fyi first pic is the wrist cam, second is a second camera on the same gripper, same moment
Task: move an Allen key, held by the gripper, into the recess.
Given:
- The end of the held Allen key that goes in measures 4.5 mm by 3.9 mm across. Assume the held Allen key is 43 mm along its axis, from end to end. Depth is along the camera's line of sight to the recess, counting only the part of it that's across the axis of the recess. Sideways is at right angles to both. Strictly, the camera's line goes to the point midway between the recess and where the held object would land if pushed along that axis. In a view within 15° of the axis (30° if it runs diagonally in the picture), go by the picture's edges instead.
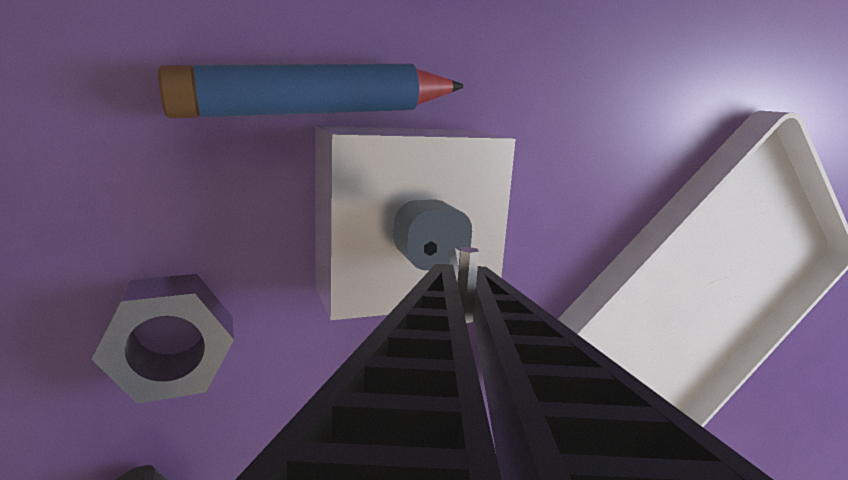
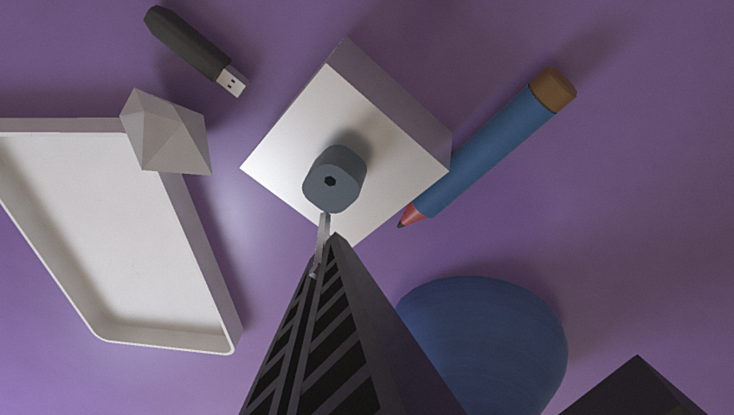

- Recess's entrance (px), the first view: [430, 248]
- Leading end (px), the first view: [454, 255]
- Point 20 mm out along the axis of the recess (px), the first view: [454, 268]
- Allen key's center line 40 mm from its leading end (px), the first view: [464, 308]
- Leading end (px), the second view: [325, 216]
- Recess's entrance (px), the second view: [330, 181]
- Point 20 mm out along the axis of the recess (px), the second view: [316, 211]
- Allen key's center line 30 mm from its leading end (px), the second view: [321, 255]
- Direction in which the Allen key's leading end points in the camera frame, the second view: [-0.04, -0.38, 0.92]
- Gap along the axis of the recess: 19 mm
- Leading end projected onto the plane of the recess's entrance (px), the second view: [337, 187]
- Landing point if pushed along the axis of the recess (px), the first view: [431, 237]
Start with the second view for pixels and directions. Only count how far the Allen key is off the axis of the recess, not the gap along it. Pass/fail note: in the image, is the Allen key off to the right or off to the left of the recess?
Off to the right
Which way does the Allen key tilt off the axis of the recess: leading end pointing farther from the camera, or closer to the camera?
Farther
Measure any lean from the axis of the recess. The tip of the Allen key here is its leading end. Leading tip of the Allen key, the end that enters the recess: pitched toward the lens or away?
Away
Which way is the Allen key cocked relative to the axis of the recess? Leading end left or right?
Left
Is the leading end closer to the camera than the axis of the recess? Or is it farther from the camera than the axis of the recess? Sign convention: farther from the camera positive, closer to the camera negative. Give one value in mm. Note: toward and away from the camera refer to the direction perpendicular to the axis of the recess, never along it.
1
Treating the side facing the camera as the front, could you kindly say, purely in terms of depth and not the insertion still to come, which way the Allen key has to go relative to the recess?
Toward the front
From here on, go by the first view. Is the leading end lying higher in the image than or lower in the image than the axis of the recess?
Higher
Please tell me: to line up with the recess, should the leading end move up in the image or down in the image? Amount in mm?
Down, 4 mm
